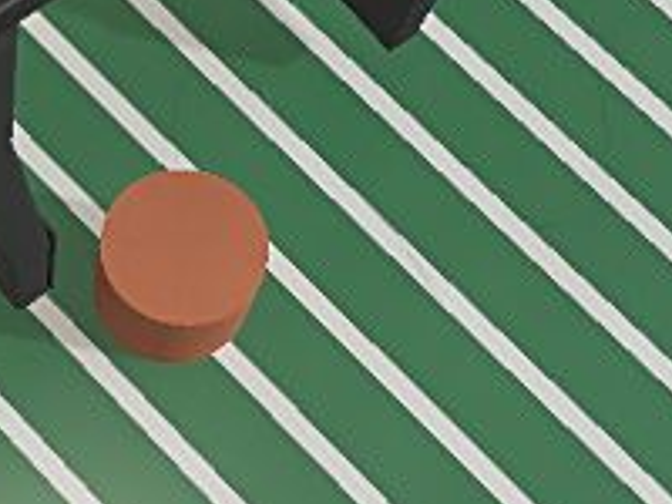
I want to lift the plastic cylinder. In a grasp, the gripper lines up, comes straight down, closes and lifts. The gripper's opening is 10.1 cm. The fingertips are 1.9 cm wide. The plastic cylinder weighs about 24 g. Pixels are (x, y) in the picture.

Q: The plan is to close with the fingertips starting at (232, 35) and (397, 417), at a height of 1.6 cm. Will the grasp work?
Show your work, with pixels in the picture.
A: Way in: clear.
Between the pads: nothing. They close 0.4 cm to the side of it.
Answer: No
